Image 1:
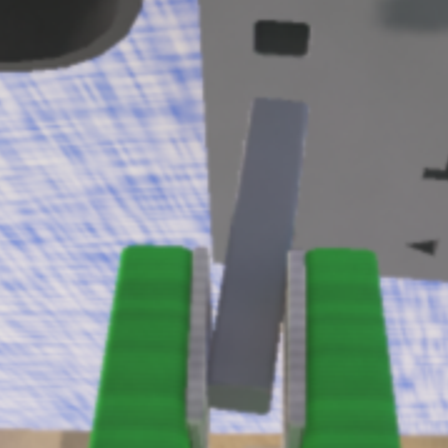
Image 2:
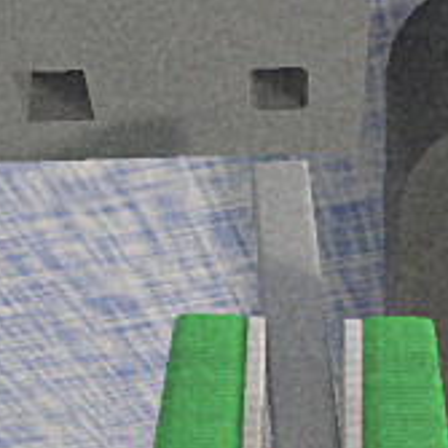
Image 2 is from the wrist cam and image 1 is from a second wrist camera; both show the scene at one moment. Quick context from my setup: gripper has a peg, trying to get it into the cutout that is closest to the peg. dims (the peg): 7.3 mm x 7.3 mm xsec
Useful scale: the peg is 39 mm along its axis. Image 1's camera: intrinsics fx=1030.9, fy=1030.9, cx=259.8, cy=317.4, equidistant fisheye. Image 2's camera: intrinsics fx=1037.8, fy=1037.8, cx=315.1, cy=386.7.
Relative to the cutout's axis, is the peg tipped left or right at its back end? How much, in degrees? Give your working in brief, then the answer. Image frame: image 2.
Tip at [278, 176]
30 mm back along its center line: [301, 398]
If it were straight, that would be at [288, 389]
The difference has a component of 12.4 px right
At about 8.97 px/mm, that's 12.4 / 8.97 = 1.4 mm
Its back end leans asin(1.4 / 30) = 3° that way, so its tip points left
Answer: 3° right
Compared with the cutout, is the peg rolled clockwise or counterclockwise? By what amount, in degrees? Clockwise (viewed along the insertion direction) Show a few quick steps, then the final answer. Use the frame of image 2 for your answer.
Across its tip, its midline runs from [248, 178] to [307, 174]
Matched to the cutout, that would run from [248, 178] to [307, 174]
So it's rolled about 0°
Answer: 0°
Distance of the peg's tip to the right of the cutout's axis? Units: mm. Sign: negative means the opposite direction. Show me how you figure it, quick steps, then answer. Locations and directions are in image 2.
Tip at [278, 176], cutout at [278, 90]
Gap along the axis ≈ 13.3 mm
Pushed straight in, it lands at [274, 96]
Its miss has a component of 4.2 px left
Scale that way ≈ 7.71 px/mm
Offset = 4.2 / 7.71 = 0.5 mm
Answer: -0.5
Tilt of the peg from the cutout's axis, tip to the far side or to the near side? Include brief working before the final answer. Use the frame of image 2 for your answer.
If it were straight, the peg would be seen about 50° from end-on
It's seen about 55° from end-on
Its back end leans 55 - 50 = 5° to the far side, so its tip points to the near side
Answer: near side
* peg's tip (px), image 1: [279, 116]
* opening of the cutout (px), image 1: [282, 39]
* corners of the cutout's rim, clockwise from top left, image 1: [254, 20], [311, 24], [308, 58], [254, 54]
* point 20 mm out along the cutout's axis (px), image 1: [271, 164]
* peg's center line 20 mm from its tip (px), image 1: [260, 248]
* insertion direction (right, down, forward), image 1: [0.08, -0.92, 0.39]
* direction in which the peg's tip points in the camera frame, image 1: [0.12, -0.88, 0.47]
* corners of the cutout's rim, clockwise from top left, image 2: [248, 69], [307, 68], [306, 110], [250, 111]
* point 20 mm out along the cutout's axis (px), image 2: [284, 214]
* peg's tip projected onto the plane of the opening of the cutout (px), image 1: [286, 35]
